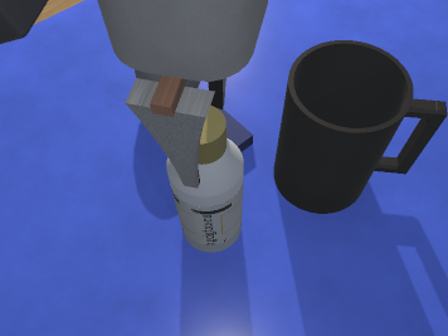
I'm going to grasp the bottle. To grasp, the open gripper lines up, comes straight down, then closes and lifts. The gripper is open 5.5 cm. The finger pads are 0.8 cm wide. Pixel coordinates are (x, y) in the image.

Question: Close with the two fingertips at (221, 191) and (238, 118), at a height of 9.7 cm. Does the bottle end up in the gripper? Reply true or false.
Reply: false
